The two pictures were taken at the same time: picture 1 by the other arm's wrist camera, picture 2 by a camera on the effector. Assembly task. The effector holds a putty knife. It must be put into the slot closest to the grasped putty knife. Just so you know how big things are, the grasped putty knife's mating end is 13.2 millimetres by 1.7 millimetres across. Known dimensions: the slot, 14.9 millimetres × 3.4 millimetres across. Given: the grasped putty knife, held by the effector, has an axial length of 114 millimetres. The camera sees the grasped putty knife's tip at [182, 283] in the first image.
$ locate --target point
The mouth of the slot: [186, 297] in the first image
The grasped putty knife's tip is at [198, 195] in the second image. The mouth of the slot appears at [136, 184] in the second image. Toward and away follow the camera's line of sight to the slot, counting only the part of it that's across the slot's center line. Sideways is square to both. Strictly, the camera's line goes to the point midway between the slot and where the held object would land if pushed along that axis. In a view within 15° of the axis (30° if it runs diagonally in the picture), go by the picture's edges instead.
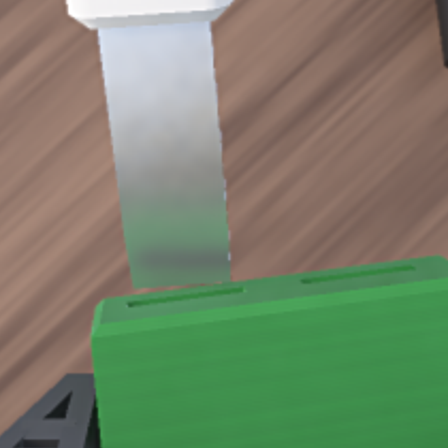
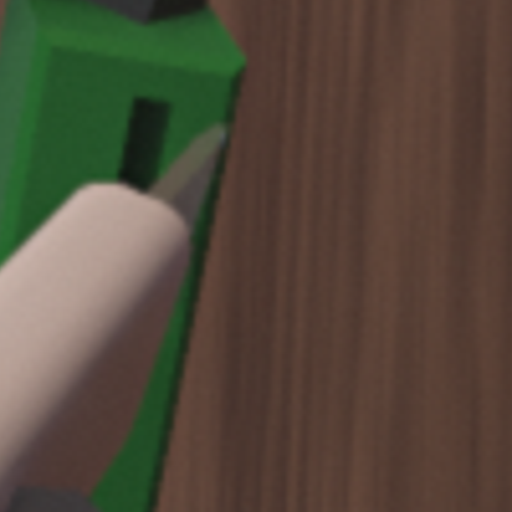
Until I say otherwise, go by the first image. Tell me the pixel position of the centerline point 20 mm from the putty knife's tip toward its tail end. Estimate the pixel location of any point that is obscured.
[167, 143]
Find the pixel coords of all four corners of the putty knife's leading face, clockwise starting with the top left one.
[134, 285], [231, 278], [231, 282], [133, 289]
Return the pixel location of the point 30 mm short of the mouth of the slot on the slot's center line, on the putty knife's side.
[161, 59]
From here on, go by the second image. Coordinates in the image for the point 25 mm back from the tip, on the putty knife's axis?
[136, 272]
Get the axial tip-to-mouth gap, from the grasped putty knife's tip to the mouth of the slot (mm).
0.8
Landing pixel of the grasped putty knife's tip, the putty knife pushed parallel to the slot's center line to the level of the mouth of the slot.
[197, 192]
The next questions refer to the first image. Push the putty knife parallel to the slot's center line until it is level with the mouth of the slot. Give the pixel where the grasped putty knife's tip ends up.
[183, 289]
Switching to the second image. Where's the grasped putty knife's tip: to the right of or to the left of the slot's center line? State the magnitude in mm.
4.3 mm right
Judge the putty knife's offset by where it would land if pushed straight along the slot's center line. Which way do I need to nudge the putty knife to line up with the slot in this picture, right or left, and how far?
Left, 4.3 mm
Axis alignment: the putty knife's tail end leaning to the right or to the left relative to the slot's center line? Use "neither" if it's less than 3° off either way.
Left
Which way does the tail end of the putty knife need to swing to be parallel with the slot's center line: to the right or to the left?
Right
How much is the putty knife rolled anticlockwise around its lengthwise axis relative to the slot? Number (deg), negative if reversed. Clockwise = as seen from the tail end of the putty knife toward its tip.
-8
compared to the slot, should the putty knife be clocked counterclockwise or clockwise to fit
counterclockwise
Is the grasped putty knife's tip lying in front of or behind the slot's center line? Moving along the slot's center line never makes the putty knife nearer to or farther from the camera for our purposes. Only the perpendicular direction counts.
Behind
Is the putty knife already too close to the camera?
No
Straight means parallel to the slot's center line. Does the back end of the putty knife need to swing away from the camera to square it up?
Yes
